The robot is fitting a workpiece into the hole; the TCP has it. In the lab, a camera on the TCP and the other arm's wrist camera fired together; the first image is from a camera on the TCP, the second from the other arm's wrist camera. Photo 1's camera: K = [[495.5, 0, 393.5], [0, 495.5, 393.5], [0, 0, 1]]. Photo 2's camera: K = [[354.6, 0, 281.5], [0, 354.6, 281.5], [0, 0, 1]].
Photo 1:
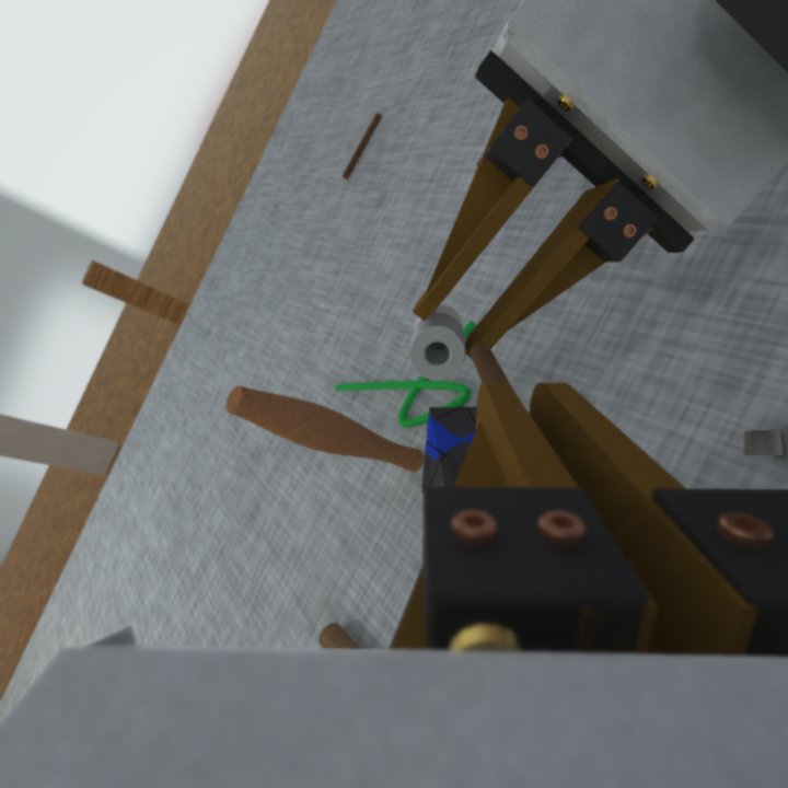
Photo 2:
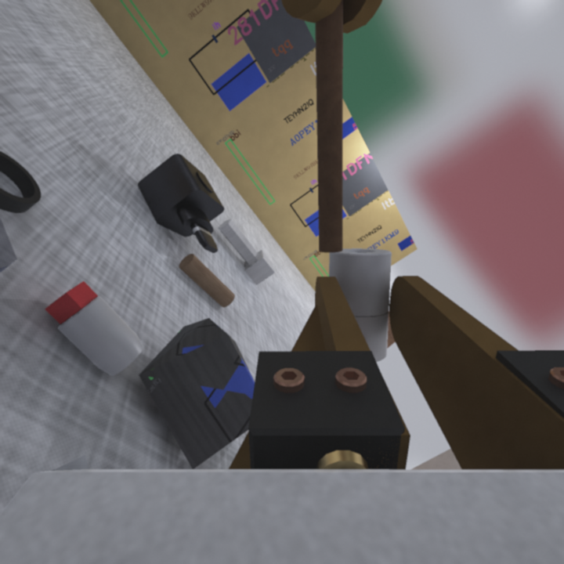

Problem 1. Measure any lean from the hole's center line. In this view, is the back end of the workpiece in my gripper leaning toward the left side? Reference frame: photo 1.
No

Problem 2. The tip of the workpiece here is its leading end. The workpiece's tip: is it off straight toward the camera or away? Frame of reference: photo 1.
Away, by 2°.

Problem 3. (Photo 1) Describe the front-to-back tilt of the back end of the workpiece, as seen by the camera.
Leaning toward the camera

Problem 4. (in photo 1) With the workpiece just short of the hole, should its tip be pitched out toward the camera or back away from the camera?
Out toward the camera

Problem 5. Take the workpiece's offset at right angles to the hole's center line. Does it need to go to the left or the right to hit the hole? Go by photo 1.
left

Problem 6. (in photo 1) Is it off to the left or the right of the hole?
right

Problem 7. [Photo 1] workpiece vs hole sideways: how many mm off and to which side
14 mm, right
